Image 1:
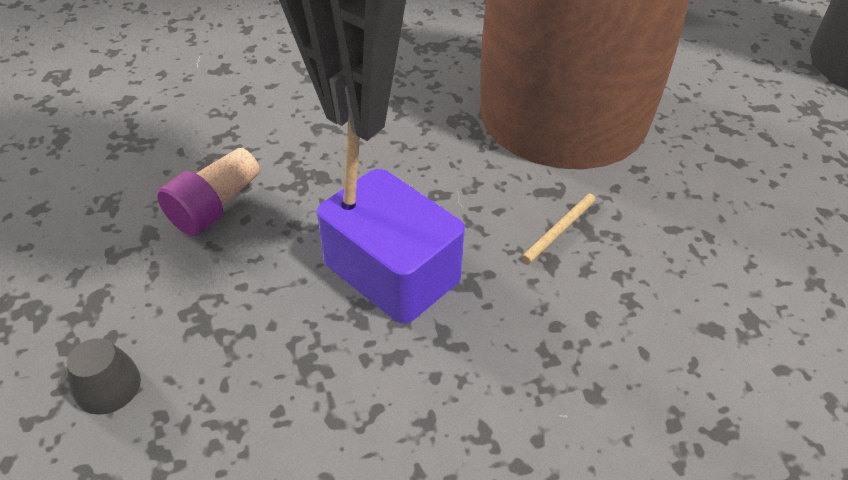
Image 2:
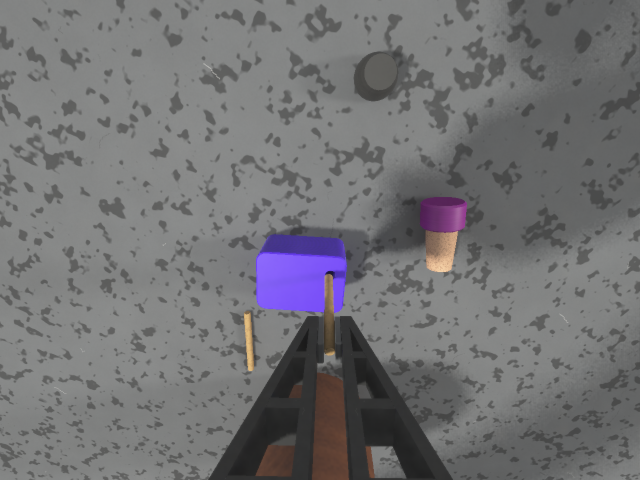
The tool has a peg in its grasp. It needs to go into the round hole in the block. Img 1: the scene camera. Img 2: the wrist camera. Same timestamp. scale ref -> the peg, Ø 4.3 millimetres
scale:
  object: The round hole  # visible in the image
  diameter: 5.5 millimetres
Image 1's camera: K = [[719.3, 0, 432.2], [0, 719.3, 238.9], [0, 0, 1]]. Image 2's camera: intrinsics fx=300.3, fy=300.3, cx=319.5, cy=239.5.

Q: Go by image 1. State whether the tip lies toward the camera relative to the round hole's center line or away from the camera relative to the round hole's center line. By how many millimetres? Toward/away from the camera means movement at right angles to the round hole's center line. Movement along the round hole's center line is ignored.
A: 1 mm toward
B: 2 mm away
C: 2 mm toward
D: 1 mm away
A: A
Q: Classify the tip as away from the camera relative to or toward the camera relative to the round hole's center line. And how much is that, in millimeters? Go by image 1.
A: Toward, 1 mm
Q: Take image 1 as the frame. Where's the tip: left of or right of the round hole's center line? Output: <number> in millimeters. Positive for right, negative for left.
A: 0
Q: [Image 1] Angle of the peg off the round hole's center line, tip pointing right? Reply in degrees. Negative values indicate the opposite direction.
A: -7
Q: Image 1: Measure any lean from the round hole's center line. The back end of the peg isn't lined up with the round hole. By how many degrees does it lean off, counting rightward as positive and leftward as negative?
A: +7°
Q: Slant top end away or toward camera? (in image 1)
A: toward
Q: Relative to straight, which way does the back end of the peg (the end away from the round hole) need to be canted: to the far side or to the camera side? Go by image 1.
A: Camera side
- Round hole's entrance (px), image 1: (348, 204)
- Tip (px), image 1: (349, 201)
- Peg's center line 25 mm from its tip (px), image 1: (353, 142)
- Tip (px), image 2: (328, 277)
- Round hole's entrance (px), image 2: (330, 275)
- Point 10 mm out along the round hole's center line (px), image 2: (330, 284)
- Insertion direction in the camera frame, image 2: [0.02, -0.35, 0.94]
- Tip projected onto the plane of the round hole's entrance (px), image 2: (328, 275)
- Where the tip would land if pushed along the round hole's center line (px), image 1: (349, 205)
